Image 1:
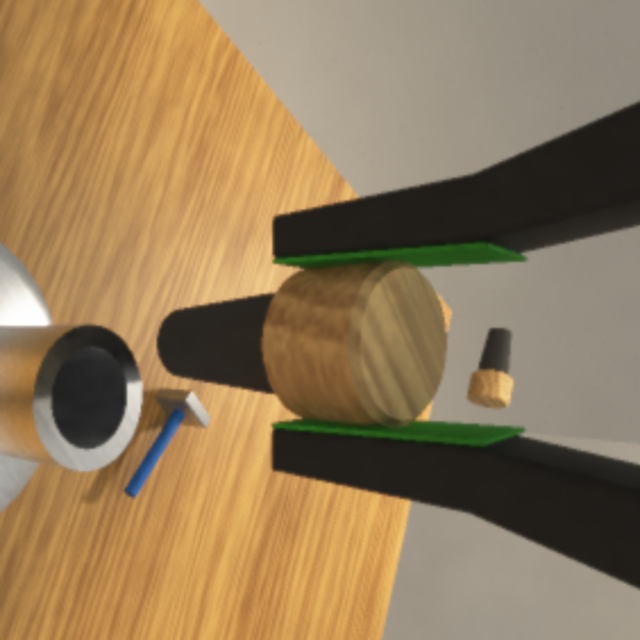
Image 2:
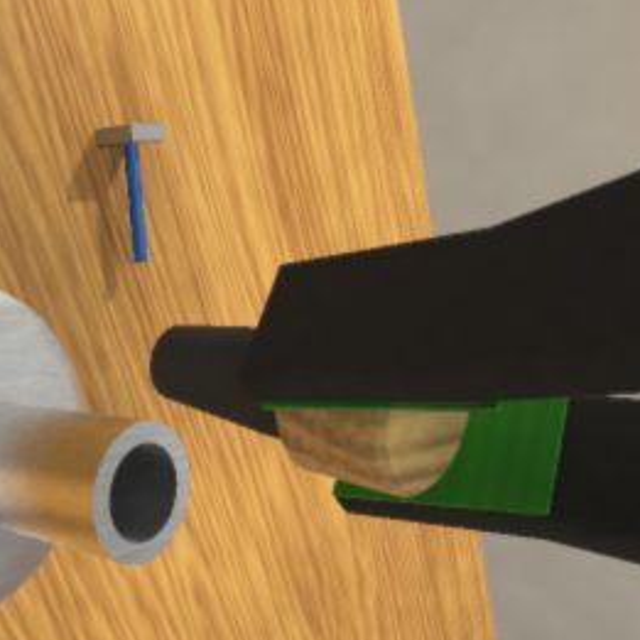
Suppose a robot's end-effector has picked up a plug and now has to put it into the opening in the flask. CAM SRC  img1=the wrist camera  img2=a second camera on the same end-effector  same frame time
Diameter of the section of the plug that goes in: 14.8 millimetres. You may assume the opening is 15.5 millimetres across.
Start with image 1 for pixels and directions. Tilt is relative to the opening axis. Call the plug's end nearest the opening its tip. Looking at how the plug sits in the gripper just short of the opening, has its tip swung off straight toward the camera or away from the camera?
Its tip has swung 7° away from the camera.

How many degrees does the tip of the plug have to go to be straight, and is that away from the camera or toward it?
7°, toward the camera

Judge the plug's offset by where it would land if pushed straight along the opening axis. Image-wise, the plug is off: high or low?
High

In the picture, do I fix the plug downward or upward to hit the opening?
Fix it downward in the picture.

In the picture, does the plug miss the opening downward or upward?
It misses upward in the picture.

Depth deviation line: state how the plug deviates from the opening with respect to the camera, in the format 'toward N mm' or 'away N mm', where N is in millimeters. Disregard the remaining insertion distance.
away 18.0 mm

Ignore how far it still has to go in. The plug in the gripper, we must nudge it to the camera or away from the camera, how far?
To the camera, 18.0 mm.
